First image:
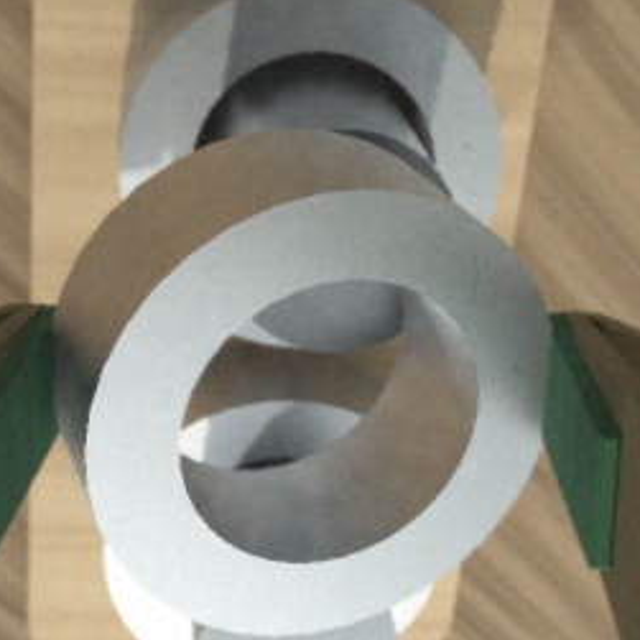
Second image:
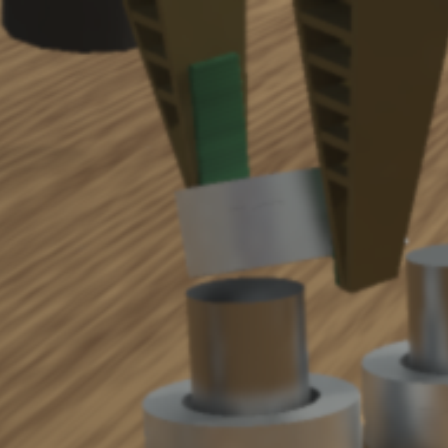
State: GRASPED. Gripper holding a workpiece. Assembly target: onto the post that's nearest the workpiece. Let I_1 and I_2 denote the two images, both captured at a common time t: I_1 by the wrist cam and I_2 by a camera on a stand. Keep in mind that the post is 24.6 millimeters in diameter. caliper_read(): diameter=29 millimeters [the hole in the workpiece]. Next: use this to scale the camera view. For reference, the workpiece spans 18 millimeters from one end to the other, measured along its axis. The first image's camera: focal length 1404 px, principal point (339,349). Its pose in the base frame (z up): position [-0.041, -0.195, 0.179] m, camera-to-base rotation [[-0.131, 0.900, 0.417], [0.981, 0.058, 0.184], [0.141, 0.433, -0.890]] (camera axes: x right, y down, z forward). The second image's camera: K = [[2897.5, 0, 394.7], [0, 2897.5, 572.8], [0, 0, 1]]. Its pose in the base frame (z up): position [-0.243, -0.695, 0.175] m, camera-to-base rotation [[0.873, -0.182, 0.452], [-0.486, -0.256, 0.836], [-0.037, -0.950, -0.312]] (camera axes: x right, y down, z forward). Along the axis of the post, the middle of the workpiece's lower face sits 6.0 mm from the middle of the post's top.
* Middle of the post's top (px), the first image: (342,245)
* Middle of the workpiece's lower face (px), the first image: (271,345)
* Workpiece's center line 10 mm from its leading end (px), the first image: (305,389)
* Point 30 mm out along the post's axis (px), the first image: (393,376)
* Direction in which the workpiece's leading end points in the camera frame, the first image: [-0.36, -0.42, 0.83]
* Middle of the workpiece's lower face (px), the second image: (298,261)
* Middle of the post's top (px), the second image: (245,289)
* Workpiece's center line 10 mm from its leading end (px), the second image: (290,212)
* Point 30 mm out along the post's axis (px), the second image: (237,144)
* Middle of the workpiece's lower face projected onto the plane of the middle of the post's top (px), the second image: (299,289)
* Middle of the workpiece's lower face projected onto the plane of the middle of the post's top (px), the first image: (266,320)
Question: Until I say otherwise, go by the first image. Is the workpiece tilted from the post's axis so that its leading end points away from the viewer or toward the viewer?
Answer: Toward
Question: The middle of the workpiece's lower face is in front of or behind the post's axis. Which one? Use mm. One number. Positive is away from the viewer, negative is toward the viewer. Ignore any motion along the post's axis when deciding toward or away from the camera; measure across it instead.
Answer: 5.7
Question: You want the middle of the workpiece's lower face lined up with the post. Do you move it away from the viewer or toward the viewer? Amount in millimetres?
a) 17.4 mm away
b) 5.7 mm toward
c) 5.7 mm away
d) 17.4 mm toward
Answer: b
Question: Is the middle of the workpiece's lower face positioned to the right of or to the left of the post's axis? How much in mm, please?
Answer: Left, 9.8 mm
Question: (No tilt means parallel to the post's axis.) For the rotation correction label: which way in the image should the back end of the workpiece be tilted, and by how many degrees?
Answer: Left, 12°
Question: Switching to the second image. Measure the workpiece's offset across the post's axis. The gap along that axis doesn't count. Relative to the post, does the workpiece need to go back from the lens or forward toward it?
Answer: Back from the lens, 2.2 mm.
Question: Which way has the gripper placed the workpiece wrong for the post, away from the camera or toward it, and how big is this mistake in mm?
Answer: Toward the camera, 2.2 mm.
